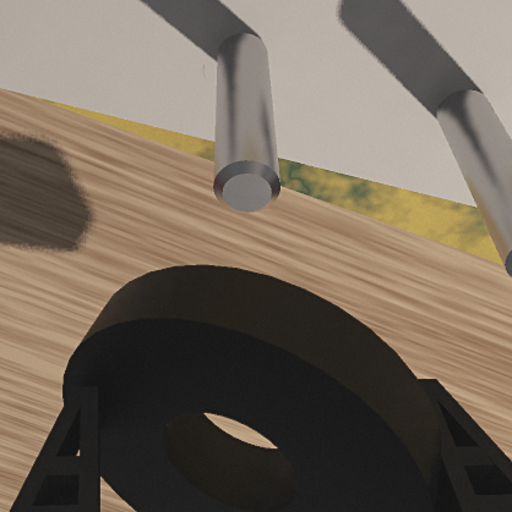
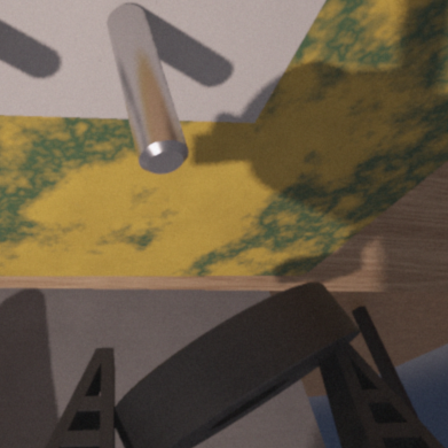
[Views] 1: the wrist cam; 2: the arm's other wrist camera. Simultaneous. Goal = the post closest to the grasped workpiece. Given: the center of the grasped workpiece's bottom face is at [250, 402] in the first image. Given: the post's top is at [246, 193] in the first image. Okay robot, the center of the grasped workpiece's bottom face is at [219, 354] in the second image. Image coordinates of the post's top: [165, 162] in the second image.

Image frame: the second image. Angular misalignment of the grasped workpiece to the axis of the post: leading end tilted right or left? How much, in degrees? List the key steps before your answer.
Leading end at [219, 354]
10 mm back along its center line: [248, 400]
If it were straight, that would be at [234, 406]
The difference has a component of 15.5 px right
At about 5.19 px/mm, that's 15.5 / 5.19 = 3.0 mm
Its tail end leans asin(3.0 / 10) = 17° that way, so its leading end points left
Answer: Left, 17°
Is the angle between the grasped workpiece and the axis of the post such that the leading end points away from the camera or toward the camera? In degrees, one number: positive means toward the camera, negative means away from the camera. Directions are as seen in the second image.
5
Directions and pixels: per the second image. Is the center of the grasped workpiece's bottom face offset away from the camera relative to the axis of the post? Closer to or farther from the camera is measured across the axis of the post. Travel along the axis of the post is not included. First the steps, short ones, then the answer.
The second image: leading end at [219, 354], post at [165, 162]
The first image: leading end at [250, 402], post at [246, 193]
Let g be the gap along the axis, d the offset away from the second image's camera, and s the offset to the right in the second image
s ≈ 0.4 mm
In the second image it looks 40.8 mm out along the axis: 0.8 g + 0.6 d = 40.8
In the first image it looks 30.2 mm out along the axis: 0.61 g - 0.79 d + 0.08 s = 30.2
Solving: g = 50.4 mm, d = 0.8 mm
Answer: Yes
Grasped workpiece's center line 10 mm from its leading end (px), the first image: [229, 459]
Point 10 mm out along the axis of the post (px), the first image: [247, 224]
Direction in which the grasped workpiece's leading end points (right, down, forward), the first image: [0.43, -0.49, 0.75]
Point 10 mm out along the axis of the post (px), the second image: [173, 193]
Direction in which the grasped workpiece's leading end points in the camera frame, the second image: [-0.46, -0.72, 0.51]
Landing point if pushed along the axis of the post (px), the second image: [167, 164]
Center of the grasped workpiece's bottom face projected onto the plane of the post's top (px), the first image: [244, 190]
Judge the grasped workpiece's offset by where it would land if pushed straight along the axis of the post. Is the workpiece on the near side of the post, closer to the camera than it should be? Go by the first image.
Yes
